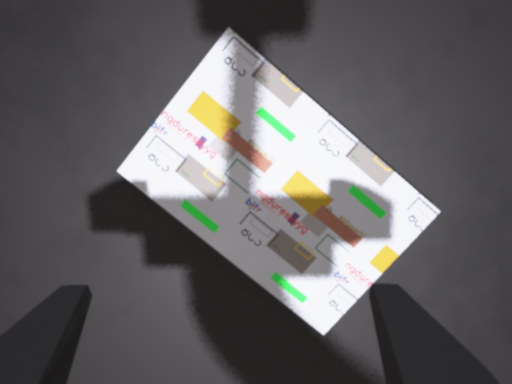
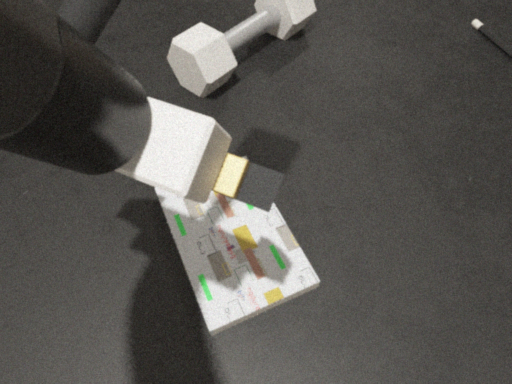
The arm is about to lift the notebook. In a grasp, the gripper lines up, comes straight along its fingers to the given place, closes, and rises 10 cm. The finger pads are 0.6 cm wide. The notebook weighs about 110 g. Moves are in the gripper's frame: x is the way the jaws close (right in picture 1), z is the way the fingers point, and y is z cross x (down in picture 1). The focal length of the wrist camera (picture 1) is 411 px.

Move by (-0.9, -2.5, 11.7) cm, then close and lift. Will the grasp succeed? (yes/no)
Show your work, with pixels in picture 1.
Open fingertips: (132, 54) and (309, 52)
Their height above the table: 1.0 cm
Way in: clear.
The fingers overlap it by 0.4 cm from their tips.
They meet a corner or a slope.
That's too steep for friction to hold.
Answer: no

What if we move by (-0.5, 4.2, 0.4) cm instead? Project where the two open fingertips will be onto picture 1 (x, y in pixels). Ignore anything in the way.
(110, 349) and (335, 348)

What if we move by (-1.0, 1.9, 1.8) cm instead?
(91, 280) and (322, 279)

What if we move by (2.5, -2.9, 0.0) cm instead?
(156, 220) and (488, 218)

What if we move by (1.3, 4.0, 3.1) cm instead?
(170, 285) and (369, 285)

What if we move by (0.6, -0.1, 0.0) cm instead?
(108, 286) and (391, 285)

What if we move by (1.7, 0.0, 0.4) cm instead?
(147, 278) and (421, 277)

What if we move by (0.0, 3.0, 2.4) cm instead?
(130, 285) and (344, 284)

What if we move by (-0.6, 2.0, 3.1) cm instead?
(114, 253) and (329, 252)
